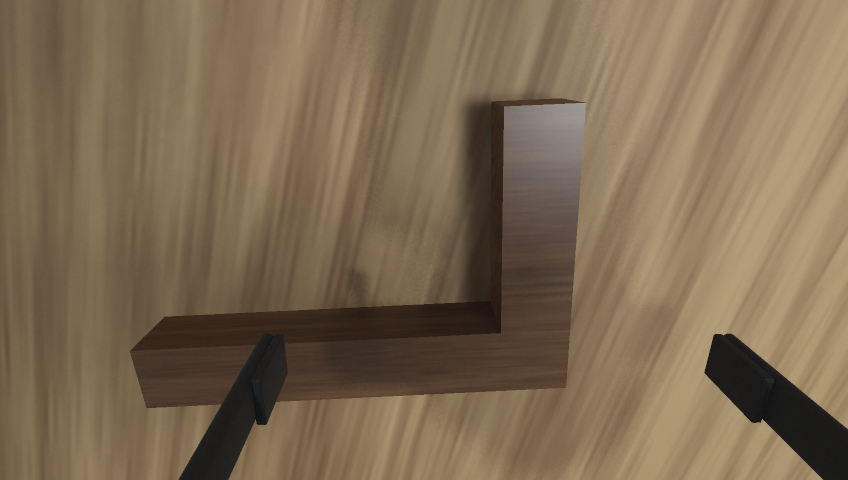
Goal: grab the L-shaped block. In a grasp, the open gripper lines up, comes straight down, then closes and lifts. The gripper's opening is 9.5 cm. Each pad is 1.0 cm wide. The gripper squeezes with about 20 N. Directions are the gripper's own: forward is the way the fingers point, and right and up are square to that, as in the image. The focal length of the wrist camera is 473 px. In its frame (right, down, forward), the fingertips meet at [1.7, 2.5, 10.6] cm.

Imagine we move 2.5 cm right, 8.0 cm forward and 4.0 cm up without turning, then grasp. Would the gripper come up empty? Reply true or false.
false

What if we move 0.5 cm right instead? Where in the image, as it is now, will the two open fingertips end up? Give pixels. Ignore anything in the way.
[310, 353] and [730, 353]

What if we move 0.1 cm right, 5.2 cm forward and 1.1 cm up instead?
[329, 230] and [624, 231]

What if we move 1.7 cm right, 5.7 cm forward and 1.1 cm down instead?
[379, 286] and [651, 286]

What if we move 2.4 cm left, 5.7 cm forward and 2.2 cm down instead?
[262, 316] and [532, 316]
